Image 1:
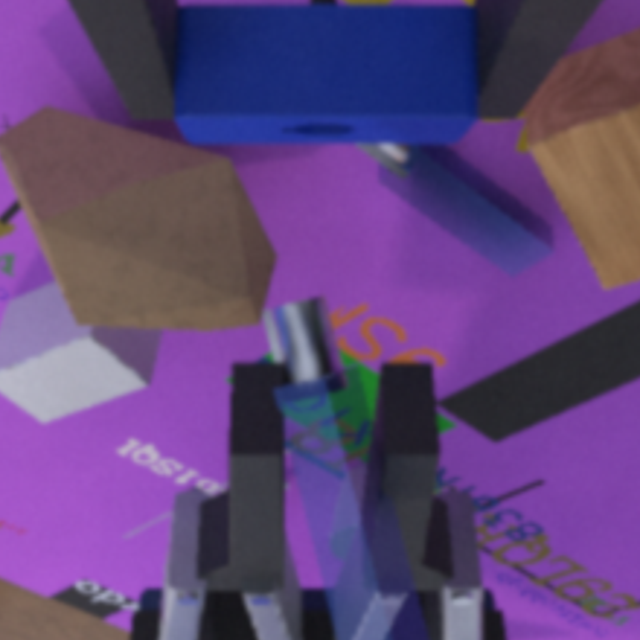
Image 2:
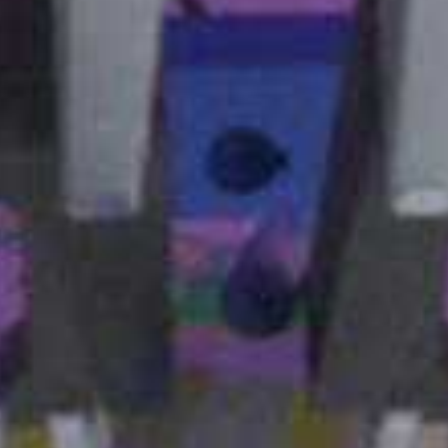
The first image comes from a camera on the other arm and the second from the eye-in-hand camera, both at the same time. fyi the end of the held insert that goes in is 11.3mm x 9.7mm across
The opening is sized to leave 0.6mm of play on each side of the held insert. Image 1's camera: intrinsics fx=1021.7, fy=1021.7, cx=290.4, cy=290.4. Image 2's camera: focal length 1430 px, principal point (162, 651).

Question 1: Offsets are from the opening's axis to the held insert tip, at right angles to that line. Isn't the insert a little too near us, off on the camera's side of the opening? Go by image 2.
Yes

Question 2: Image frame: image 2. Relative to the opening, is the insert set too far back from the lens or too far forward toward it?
Too far forward toward the lens, 3 mm.

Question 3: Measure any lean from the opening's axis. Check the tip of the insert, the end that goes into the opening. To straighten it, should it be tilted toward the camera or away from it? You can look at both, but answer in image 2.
Toward the camera

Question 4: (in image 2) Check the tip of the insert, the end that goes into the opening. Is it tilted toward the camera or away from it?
Away from it

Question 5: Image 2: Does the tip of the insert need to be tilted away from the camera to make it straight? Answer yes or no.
no

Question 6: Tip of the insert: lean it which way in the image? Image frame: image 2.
Left

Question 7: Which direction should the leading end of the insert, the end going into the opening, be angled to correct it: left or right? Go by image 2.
left

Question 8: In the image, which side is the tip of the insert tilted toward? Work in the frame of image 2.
Right

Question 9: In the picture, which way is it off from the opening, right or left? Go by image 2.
right

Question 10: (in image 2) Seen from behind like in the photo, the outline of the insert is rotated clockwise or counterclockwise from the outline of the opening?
counterclockwise
